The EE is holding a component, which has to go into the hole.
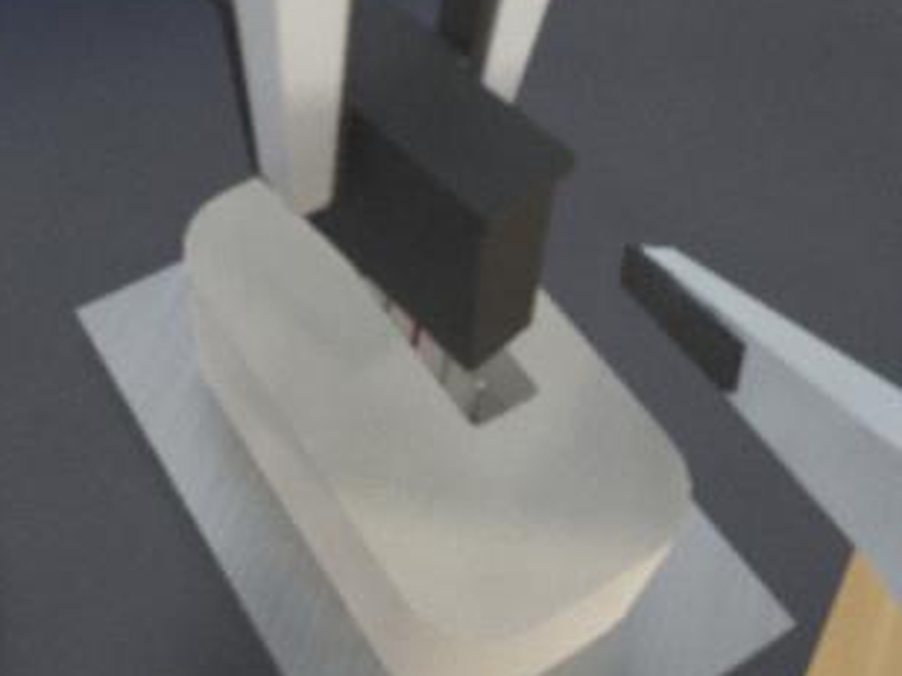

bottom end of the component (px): [383, 240]
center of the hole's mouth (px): [421, 299]
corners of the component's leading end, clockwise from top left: [247, 167], [309, 123], [536, 322], [469, 377]
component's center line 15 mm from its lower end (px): [379, 144]
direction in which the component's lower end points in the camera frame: [0.09, 0.53, 0.85]
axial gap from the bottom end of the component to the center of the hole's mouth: 18.4 mm
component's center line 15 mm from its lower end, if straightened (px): [392, 137]
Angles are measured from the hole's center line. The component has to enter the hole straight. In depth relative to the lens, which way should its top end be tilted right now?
Away from the lens
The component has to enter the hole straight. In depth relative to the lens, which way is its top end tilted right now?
Toward the lens
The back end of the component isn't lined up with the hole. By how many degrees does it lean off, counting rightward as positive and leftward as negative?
-4.2°
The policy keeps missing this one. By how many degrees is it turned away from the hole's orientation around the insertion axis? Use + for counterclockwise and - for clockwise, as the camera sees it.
8.9°
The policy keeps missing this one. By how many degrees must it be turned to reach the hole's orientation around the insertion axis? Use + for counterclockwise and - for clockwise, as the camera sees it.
-8.9°
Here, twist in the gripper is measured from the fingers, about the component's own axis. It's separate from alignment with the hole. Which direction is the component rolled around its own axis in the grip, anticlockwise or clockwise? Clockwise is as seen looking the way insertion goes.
anticlockwise
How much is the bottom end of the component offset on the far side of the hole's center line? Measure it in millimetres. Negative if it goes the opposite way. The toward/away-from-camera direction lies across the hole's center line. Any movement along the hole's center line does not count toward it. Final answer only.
-6.2
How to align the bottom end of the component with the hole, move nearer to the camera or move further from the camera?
further
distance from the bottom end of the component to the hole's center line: 7.7 mm
